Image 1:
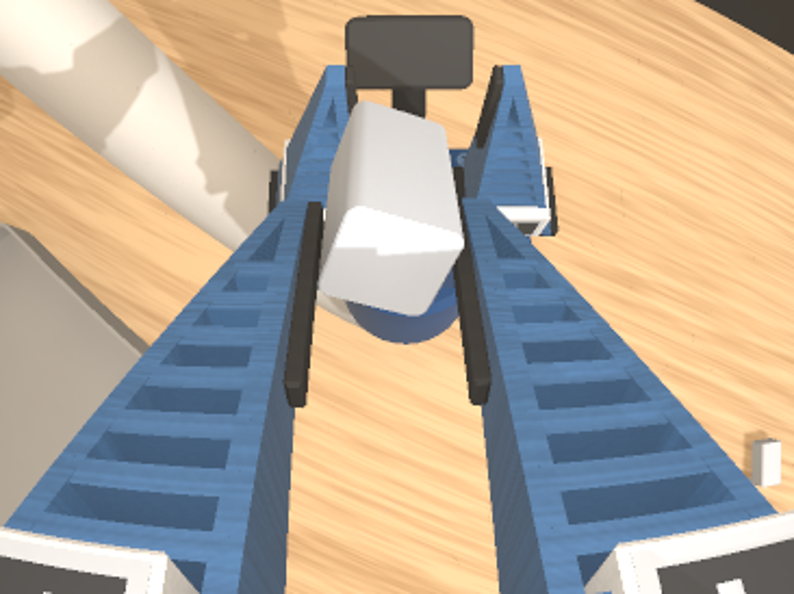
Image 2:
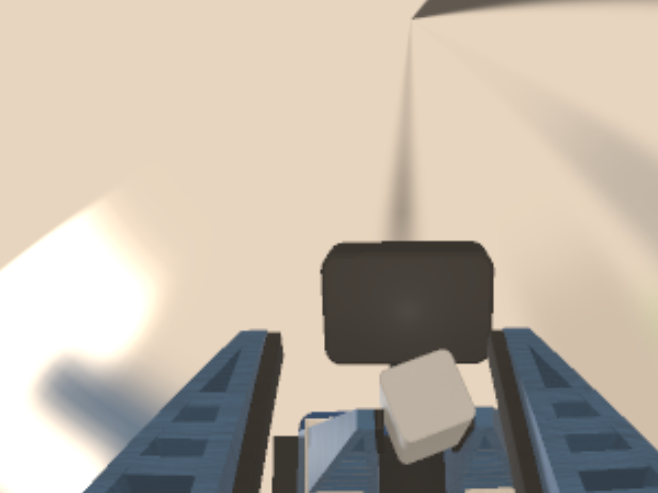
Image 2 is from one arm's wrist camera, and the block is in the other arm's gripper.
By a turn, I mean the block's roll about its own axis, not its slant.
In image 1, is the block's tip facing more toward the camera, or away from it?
Away
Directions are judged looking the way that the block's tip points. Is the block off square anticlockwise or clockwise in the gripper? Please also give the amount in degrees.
20 degrees clockwise
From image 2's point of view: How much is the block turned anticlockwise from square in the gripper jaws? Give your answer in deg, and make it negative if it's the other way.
20
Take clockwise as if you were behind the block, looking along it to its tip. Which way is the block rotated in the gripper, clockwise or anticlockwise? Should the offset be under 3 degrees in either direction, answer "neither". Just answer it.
Clockwise
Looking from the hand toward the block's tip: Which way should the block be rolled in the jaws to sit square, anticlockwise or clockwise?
Anticlockwise
